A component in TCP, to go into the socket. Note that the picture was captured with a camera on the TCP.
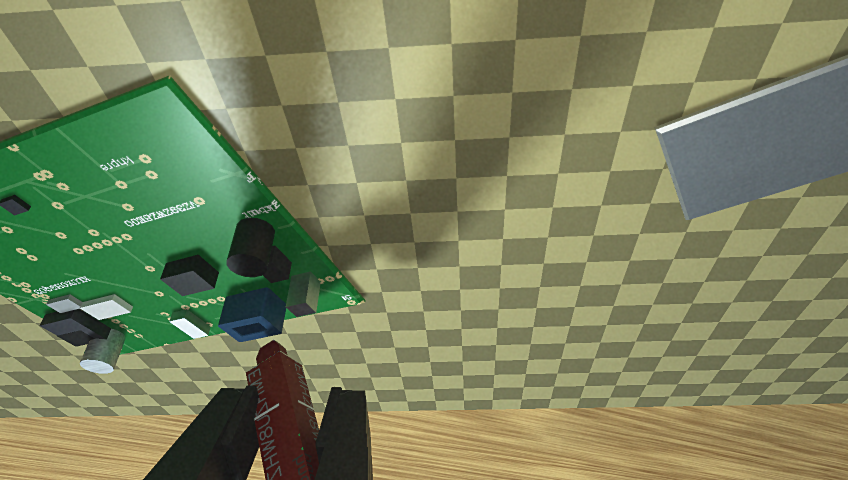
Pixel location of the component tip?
(269, 345)
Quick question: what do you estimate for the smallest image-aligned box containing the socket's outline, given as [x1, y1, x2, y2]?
[232, 323, 267, 336]
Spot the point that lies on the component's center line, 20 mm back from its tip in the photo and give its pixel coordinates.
(287, 424)
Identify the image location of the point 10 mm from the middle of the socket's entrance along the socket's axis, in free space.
(240, 371)
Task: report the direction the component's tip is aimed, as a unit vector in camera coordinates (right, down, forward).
[-0.35, -0.67, 0.65]
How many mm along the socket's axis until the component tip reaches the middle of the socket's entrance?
1.9 mm
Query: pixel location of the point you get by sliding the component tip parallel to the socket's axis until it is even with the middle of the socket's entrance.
(270, 337)
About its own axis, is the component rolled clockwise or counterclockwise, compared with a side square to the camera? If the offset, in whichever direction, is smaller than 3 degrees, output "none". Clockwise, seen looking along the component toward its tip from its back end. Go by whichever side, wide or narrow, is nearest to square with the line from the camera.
Counterclockwise
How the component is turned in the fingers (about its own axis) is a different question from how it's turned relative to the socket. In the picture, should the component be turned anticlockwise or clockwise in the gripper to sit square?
clockwise
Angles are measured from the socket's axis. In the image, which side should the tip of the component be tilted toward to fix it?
Right
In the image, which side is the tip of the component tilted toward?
Left
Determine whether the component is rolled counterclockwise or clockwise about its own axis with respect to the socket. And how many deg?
3 degrees counterclockwise
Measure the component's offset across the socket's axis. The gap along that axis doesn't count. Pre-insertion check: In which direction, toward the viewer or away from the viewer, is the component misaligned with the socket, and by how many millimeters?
Away from the viewer, 2.1 mm
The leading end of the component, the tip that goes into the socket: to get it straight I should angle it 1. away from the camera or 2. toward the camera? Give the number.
2
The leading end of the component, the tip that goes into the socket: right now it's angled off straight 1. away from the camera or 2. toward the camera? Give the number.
1
